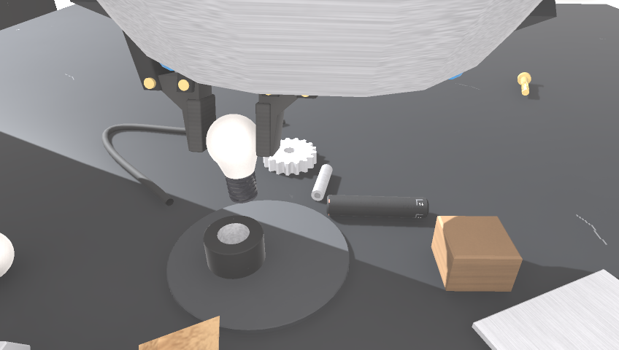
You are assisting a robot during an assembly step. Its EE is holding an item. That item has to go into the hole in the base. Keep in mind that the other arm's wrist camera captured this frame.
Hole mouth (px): (233, 233)
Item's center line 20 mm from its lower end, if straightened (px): (240, 159)
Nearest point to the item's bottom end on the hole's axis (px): (231, 218)
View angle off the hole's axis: 50.2 degrees

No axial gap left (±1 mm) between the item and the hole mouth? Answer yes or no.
No

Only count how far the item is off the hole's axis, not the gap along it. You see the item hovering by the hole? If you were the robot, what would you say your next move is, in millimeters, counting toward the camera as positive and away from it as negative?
+16.4 mm
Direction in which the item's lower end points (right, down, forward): [0.07, 0.85, 0.52]
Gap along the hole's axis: 8.7 mm
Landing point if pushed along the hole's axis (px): (245, 209)
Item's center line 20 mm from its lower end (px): (237, 159)

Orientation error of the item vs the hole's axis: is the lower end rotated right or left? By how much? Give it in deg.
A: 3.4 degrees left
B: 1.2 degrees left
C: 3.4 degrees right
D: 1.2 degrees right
C

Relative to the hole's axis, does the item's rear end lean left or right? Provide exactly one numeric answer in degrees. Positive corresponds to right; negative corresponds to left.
-3.4
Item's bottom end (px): (243, 195)
